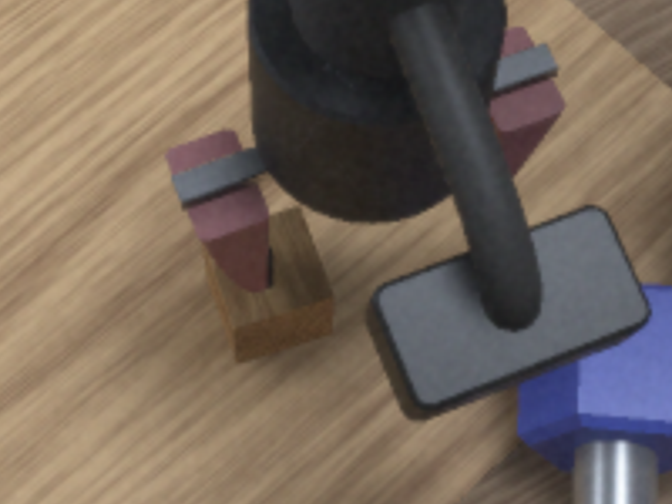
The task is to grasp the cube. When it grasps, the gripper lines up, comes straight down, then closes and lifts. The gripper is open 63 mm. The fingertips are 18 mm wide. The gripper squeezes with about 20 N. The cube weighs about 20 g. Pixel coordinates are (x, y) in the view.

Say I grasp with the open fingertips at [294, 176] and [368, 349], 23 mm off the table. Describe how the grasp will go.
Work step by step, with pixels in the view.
Way in: clear.
The fingers overlap it by 10 mm from their tips.
Width at the pads: 31 mm
Once gripped, the pads press on it head-on.
Weight: about 20 g
Center of mass: [268, 285], 15 mm horizontally from the middle of where it's gripped
The pads can hold that.
Answer: It's held firmly, and lifts cleanly.
